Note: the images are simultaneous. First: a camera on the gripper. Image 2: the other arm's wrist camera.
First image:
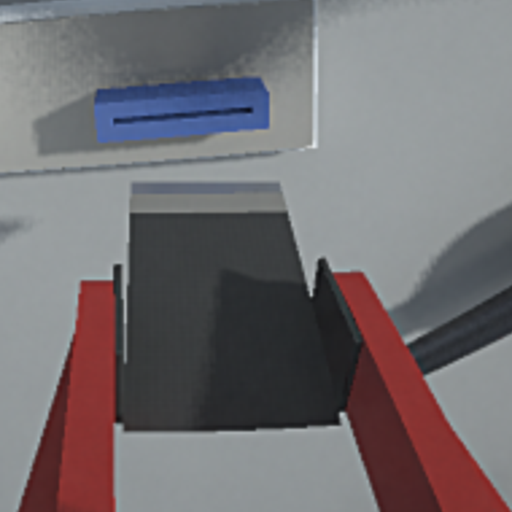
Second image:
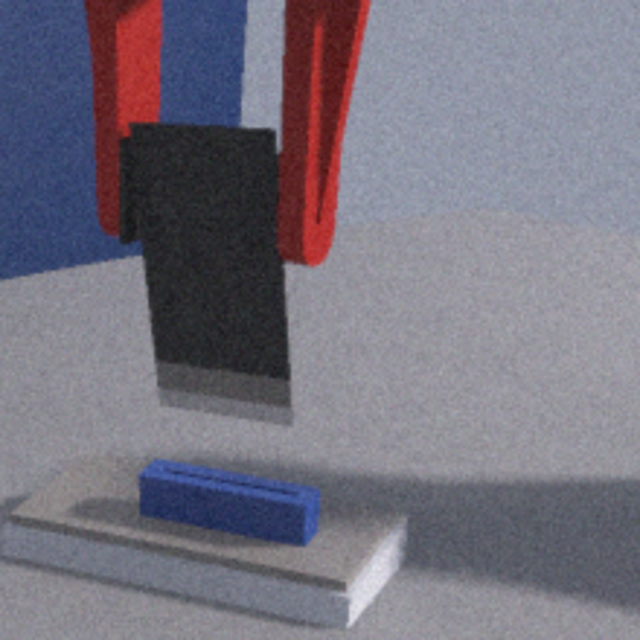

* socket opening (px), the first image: (183, 116)
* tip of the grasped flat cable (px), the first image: (205, 183)
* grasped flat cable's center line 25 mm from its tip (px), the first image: (215, 266)
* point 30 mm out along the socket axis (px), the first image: (196, 178)
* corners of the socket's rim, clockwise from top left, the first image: (113, 119), (252, 107), (252, 113), (113, 125)
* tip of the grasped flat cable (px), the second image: (225, 415)
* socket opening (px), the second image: (228, 481)
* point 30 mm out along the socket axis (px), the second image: (228, 345)
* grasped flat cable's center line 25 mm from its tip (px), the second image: (214, 298)
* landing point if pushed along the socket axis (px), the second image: (225, 497)
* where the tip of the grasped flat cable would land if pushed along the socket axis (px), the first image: (196, 146)
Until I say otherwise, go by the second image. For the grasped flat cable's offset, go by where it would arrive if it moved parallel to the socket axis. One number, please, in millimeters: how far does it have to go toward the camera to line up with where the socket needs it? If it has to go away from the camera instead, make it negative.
-8 mm
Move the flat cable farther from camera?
Yes
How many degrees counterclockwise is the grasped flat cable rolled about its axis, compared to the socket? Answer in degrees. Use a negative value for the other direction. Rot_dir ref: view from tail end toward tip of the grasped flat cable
-4
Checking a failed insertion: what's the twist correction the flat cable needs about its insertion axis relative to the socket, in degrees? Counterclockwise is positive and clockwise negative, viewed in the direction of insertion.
4°
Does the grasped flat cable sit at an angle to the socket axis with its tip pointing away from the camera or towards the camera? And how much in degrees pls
6° away
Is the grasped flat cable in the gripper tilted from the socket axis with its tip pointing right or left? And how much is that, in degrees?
5° right
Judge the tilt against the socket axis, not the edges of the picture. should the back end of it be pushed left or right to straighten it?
right
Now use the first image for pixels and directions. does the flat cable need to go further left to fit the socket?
yes
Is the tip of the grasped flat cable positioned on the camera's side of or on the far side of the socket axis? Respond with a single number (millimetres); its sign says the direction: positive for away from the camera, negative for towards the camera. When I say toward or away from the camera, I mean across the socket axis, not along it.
8
